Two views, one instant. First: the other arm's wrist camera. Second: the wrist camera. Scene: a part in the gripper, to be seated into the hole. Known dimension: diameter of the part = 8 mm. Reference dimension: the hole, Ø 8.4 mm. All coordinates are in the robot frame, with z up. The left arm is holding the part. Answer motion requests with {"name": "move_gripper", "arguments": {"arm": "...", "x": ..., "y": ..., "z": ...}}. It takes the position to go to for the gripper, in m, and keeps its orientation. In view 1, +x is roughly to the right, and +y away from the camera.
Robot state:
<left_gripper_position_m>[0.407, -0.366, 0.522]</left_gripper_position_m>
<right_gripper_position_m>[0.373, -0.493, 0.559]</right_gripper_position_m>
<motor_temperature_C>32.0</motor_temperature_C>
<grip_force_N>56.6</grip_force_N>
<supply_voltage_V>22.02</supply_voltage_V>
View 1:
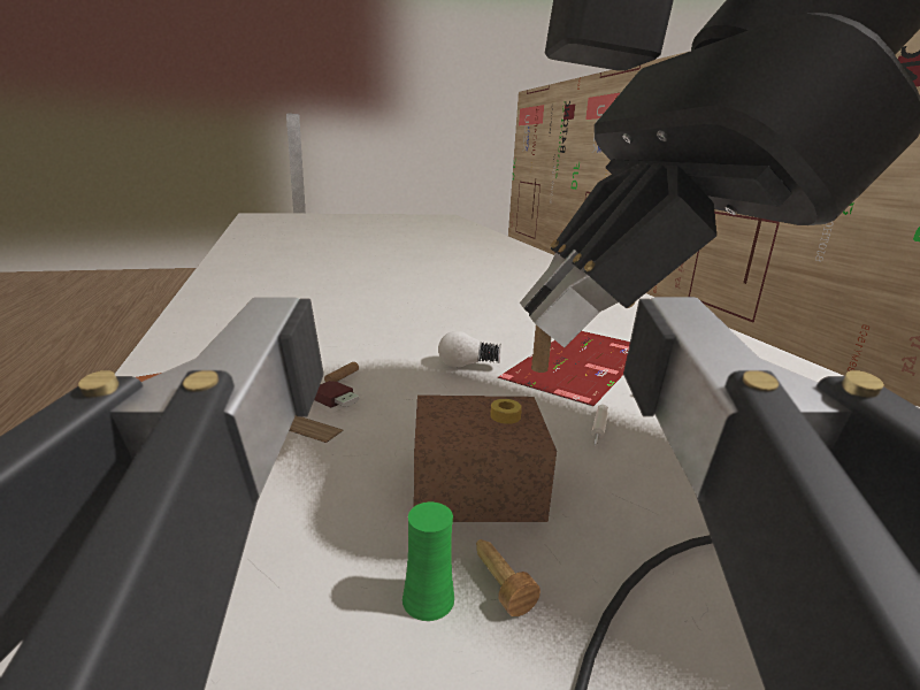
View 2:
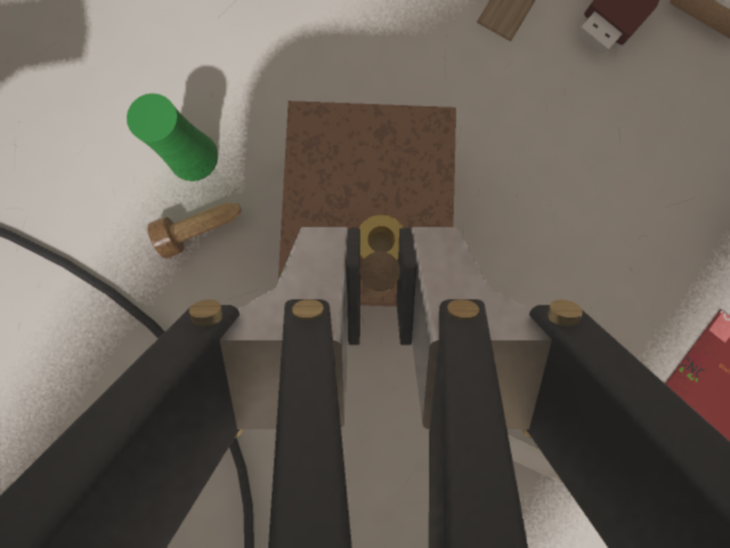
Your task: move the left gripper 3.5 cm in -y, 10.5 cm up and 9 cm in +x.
{"name": "move_gripper", "arguments": {"arm": "left", "x": 0.497, "y": -0.401, "z": 0.627}}
